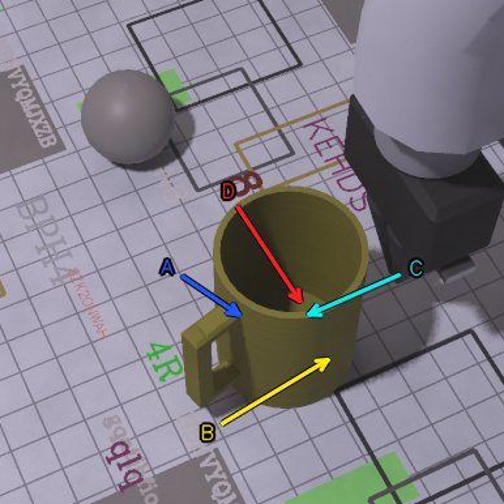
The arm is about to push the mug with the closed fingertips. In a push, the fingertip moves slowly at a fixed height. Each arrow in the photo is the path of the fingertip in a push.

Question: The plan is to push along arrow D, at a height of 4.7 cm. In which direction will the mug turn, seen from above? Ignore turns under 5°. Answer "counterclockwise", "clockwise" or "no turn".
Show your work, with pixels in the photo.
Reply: The push goes from (237, 207) to (299, 301).
In the photo, it goes mostly down.
The center of mass is at (278, 314).
The push's line passes right of the center of mass.
Pushing down, right of the center of mass, turns it clockwise.
Answer: clockwise
